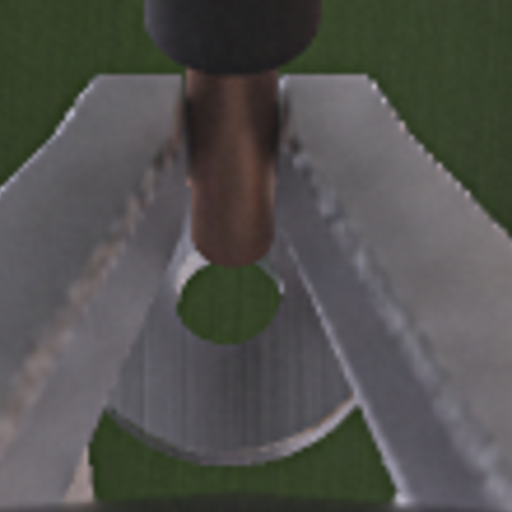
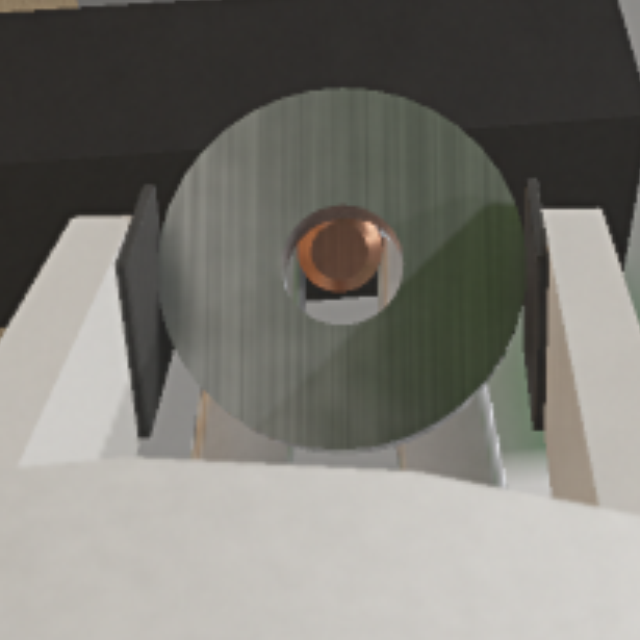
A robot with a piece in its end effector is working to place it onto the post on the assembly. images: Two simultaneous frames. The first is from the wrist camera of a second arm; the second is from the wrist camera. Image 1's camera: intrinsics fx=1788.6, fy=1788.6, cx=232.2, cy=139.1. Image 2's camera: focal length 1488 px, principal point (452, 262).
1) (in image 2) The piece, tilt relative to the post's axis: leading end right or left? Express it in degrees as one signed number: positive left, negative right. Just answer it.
-3
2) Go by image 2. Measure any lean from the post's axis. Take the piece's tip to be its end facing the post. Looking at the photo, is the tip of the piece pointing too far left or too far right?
It's pointing too far right.
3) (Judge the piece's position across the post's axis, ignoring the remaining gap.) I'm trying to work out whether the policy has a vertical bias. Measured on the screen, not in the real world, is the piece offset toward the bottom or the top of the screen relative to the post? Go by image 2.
Bottom
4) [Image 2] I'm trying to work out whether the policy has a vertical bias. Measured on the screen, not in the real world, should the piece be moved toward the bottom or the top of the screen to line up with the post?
Top
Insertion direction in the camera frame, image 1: [0.00, -0.67, -0.74]
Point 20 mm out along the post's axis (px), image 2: (338, 278)
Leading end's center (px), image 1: (227, 292)
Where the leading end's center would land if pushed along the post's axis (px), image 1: (227, 255)
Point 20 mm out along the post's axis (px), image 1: (232, 362)
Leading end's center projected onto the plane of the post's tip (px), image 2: (345, 268)
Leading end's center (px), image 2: (345, 275)
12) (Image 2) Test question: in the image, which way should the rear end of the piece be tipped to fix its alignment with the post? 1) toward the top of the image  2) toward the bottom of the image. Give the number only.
2
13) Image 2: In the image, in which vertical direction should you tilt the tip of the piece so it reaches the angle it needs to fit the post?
Up
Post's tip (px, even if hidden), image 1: (232, 242)
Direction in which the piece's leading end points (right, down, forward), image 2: [-0.01, 0.21, 0.98]
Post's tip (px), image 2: (339, 251)
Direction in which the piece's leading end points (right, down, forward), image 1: [-0.05, -0.39, -0.92]
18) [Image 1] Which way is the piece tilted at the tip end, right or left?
Left
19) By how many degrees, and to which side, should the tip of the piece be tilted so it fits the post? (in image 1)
3° to the right
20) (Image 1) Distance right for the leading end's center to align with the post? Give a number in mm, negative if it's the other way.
0.5
